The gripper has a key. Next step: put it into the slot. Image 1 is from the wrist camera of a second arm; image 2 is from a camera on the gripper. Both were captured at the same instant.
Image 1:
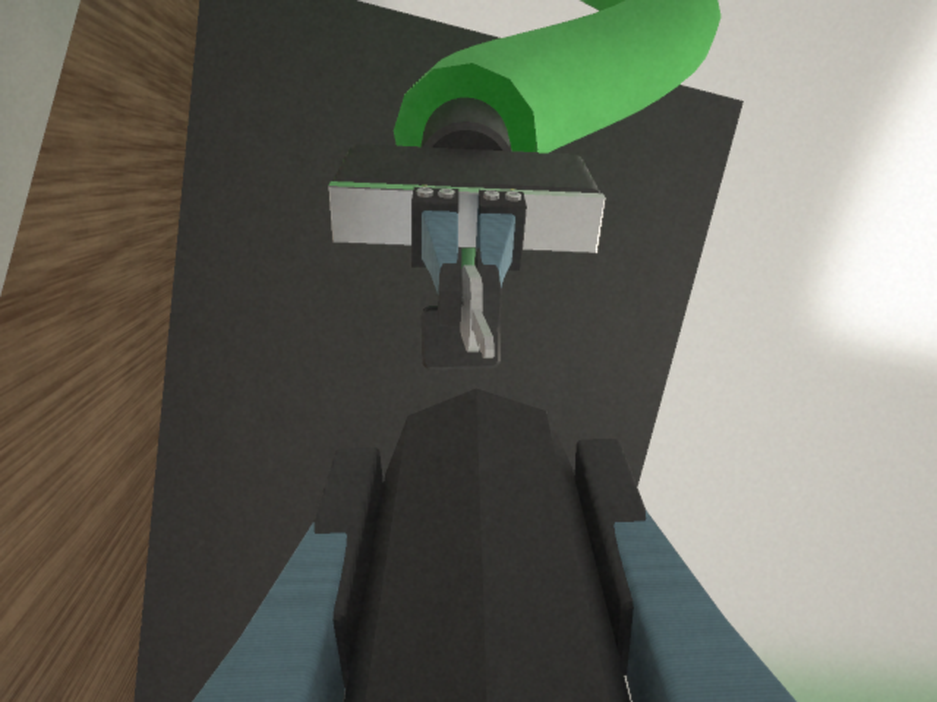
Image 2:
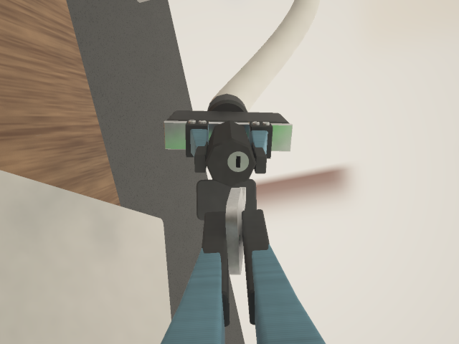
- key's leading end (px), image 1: (489,353)
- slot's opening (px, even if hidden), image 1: (504,470)
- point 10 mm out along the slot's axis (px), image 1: (501,438)
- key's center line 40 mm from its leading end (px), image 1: (468,304)
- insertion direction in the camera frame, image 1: [0.03, 0.43, -0.90]
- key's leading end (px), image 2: (243,190)
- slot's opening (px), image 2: (238,161)
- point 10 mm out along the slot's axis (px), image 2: (239,167)
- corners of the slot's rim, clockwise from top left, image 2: (236,156), (240,156), (240,167), (235,167)
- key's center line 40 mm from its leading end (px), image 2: (235,234)
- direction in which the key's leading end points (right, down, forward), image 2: [0.08, -0.28, 0.96]
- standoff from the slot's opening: 56.8 mm
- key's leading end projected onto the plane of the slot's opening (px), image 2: (237,153)
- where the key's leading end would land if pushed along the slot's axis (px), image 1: (501,497)

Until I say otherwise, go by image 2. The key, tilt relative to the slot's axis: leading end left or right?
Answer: right

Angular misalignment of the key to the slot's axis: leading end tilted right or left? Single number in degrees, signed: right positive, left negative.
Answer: +7

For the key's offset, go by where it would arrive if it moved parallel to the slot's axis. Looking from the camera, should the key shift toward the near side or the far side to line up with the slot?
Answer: Far side

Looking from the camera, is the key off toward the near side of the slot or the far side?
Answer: Near side

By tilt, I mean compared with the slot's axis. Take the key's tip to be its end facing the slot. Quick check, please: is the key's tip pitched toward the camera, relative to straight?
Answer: No

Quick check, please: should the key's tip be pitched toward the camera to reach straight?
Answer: Yes

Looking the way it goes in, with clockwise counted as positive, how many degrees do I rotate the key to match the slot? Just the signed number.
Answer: +4

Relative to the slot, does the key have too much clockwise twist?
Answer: No.
